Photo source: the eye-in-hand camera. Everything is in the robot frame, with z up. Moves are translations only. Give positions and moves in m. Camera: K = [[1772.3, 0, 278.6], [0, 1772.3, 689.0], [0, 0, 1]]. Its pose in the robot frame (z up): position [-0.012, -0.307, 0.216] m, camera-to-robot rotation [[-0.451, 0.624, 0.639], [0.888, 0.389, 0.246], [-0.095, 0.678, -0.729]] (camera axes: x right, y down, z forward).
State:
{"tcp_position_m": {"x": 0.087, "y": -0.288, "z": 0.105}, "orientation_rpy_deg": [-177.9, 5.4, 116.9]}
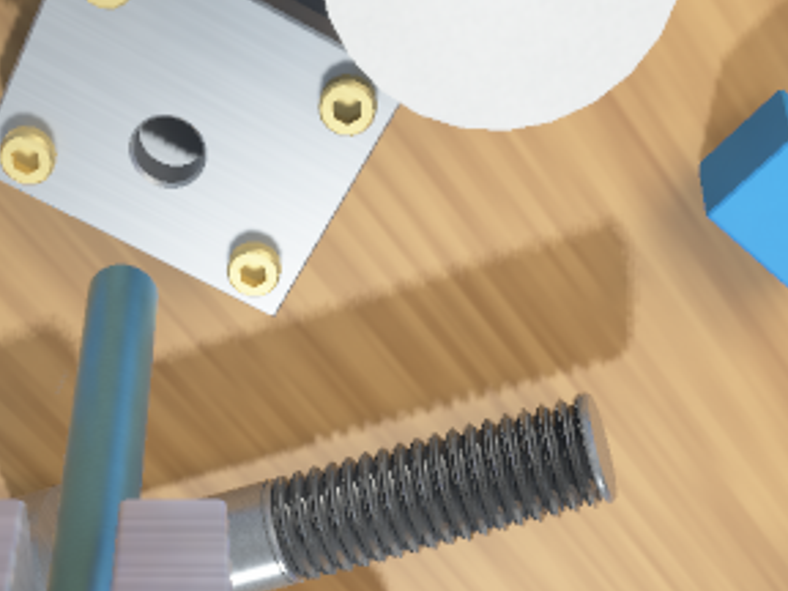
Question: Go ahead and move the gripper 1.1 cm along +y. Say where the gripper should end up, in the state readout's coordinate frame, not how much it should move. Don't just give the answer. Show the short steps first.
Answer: Now at {"x": 0.087, "y": -0.288, "z": 0.105}
Move by {"x": 0.000, "y": 0.011, "z": 0.000}
x: 0.087 + 0.000 = 0.087
y: -0.288 + 0.011 = -0.277
z: 0.105 + 0.000 = 0.105
Answer: {"x": 0.087, "y": -0.277, "z": 0.105}

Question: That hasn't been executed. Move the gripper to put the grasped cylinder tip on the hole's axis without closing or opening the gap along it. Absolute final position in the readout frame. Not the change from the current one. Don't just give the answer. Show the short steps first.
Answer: Now at {"x": 0.087, "y": -0.288, "z": 0.105}
Move by {"x": 0.001, "y": 0.000, "z": 0.000}
x: 0.087 + 0.001 = 0.088
y: -0.288 + 0.000 = -0.288
z: 0.105 + 0.000 = 0.105
Answer: {"x": 0.088, "y": -0.288, "z": 0.105}
